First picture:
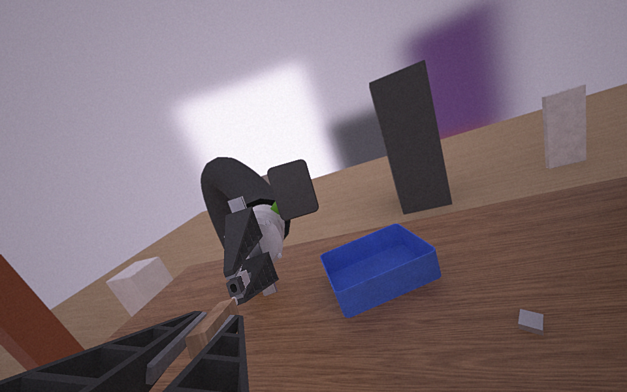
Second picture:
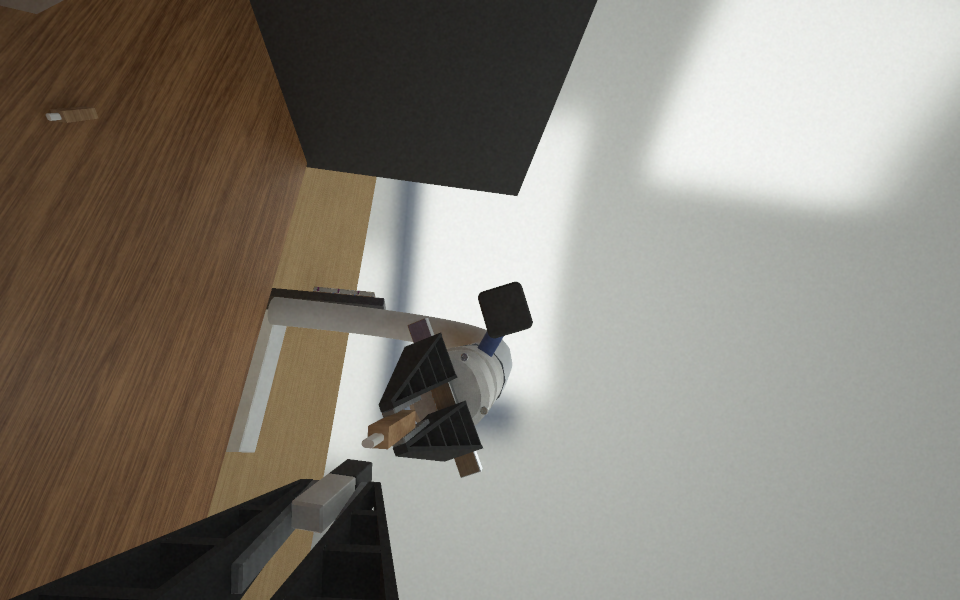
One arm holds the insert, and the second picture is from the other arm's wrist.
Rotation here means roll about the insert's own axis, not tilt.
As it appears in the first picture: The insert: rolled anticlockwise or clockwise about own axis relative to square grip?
anticlockwise

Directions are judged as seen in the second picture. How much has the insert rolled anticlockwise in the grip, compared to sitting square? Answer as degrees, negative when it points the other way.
-22

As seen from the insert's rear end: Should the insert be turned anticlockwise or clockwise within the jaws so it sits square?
clockwise

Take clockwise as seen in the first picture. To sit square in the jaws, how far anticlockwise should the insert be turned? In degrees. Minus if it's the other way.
-22
